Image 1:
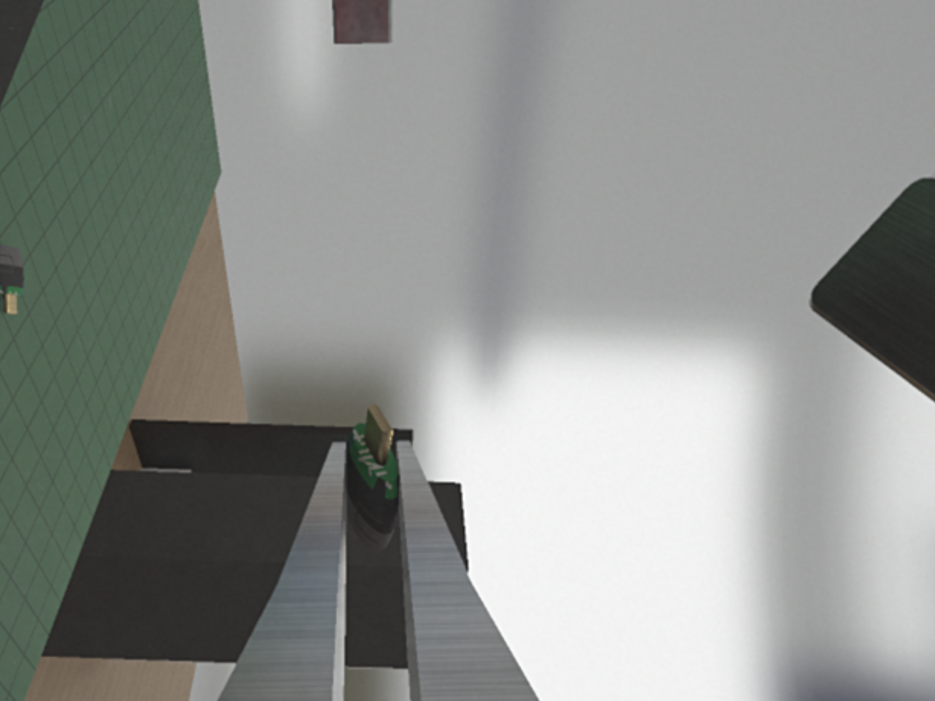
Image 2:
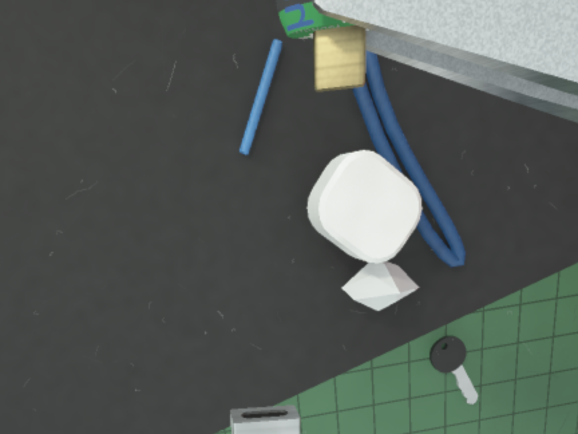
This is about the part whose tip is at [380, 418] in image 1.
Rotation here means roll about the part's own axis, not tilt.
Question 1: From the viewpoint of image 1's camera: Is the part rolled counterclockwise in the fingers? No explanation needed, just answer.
Yes
